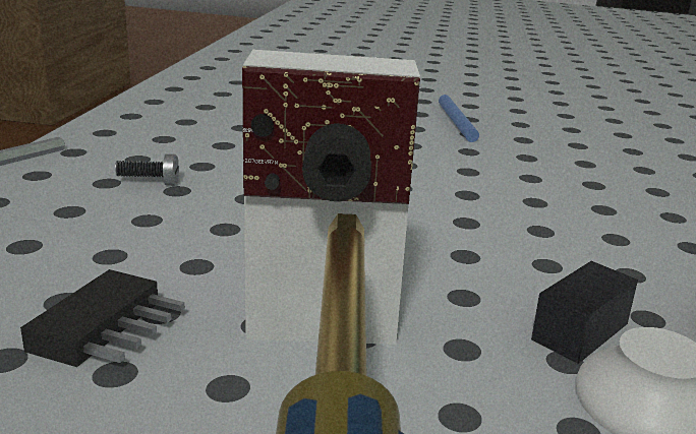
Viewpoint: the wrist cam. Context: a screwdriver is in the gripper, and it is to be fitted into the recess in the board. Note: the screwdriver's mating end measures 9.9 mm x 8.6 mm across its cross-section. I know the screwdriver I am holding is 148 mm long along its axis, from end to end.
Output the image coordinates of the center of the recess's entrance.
[336, 170]

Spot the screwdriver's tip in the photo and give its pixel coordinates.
[346, 227]

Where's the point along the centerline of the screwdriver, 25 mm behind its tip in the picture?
[344, 271]

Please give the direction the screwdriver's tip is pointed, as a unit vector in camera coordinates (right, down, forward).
[-0.06, -0.41, 0.91]

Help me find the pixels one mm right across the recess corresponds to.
3.6

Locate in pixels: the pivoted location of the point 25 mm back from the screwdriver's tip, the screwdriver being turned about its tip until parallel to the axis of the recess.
[344, 270]

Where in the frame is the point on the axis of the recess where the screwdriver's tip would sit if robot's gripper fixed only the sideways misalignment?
[336, 179]

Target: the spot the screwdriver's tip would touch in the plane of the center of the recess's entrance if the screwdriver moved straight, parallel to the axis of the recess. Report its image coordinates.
[346, 216]

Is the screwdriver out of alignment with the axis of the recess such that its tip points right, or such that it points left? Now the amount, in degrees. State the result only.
0°

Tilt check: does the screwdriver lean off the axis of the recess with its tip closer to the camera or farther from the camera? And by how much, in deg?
0°

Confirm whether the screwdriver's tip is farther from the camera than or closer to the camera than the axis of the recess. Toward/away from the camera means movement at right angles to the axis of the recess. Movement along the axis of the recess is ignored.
Farther
